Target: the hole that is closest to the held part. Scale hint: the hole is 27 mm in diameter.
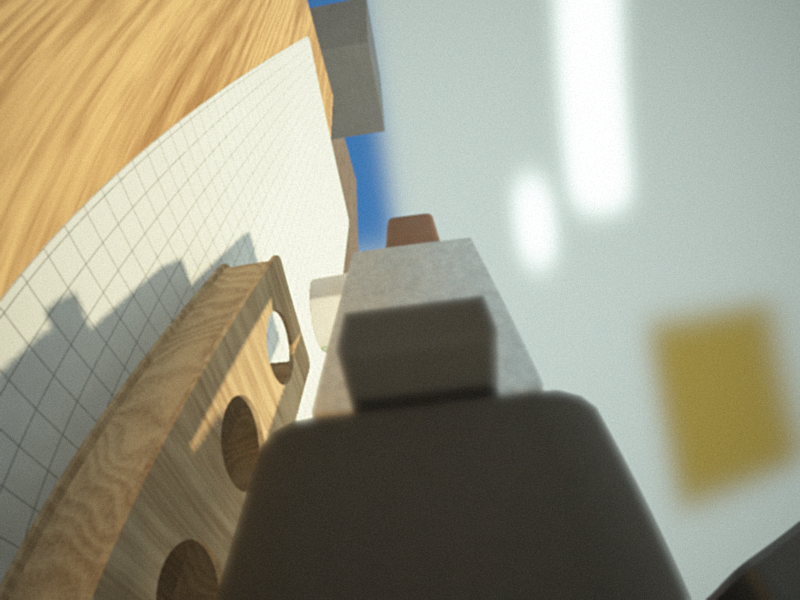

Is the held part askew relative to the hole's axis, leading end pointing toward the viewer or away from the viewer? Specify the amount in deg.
3° toward

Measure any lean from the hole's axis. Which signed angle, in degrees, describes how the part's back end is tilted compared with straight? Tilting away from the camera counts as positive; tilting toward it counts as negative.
+3°

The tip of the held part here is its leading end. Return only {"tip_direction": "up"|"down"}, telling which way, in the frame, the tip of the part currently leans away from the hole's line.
{"tip_direction": "down"}

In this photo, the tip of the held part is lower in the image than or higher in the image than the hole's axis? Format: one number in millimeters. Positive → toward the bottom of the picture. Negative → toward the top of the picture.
-10

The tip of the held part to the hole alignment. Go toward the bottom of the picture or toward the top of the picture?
down

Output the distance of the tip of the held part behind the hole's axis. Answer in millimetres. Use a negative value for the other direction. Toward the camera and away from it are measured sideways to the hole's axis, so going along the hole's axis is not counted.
0

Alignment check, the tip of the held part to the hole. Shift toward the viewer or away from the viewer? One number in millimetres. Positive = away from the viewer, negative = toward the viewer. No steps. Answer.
0

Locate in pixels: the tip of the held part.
[318, 316]

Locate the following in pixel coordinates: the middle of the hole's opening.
[281, 347]

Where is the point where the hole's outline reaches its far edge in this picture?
[292, 345]

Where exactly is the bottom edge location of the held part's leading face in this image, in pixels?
[324, 352]

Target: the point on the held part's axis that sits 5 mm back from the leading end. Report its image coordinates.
[332, 313]

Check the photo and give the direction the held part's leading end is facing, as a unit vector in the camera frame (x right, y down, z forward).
[-0.99, 0.16, 0.00]

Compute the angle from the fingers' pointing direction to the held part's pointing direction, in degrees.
93

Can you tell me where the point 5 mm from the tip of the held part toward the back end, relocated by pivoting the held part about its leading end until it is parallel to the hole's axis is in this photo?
[332, 314]

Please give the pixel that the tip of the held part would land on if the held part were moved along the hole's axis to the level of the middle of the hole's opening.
[277, 321]

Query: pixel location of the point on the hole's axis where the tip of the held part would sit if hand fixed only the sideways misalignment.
[322, 343]

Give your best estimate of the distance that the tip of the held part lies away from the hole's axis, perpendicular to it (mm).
10
